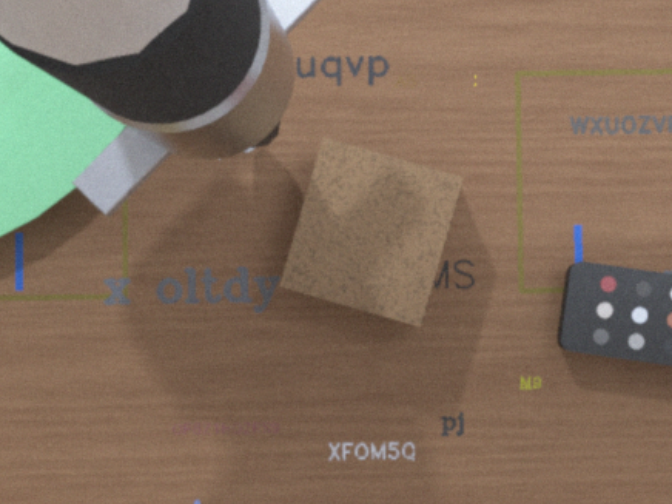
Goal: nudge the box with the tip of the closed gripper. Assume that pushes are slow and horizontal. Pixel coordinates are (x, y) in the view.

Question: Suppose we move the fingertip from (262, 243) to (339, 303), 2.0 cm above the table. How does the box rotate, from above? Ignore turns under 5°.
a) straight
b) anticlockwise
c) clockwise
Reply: b
